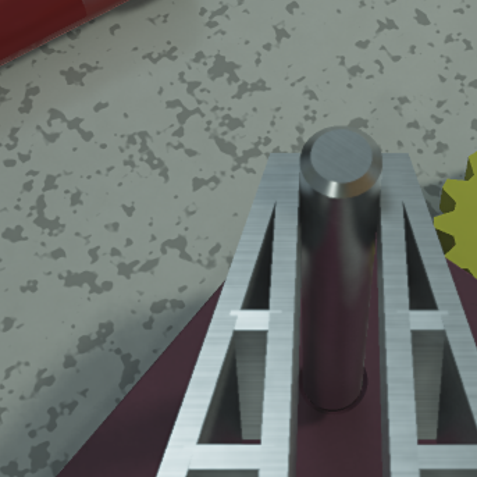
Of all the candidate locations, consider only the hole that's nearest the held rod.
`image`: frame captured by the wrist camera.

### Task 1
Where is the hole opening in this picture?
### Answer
[333, 380]
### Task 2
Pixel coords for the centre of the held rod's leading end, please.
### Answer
[332, 383]
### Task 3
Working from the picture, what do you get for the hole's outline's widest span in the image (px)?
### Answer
60 px
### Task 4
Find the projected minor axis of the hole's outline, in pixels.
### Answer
58 px
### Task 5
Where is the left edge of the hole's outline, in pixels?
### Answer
[303, 381]
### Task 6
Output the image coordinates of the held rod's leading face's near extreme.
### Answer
[332, 404]
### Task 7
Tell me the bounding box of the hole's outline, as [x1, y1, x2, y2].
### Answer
[303, 351, 363, 410]
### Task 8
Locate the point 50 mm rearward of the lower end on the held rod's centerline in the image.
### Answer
[337, 250]
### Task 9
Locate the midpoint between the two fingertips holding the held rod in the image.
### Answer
[339, 192]
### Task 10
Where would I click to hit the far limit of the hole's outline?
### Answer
[332, 351]
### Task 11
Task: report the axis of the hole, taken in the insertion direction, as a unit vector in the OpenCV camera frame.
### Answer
[0.00, 0.50, 0.87]
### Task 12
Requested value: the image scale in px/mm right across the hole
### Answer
6.0
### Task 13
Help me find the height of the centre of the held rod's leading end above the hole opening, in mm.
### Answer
2.4 mm
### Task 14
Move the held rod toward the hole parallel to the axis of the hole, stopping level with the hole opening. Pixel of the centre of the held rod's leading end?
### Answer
[332, 388]
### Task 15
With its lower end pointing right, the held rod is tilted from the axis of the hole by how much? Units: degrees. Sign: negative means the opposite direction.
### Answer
-1
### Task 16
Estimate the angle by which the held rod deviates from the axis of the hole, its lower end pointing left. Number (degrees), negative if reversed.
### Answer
1
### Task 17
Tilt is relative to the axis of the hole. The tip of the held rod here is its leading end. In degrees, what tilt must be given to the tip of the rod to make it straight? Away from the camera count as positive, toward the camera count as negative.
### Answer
+2°
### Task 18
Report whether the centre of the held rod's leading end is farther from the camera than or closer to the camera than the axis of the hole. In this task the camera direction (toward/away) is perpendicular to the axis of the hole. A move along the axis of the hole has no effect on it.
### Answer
closer
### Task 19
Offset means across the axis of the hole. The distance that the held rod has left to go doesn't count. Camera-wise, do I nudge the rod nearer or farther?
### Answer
farther
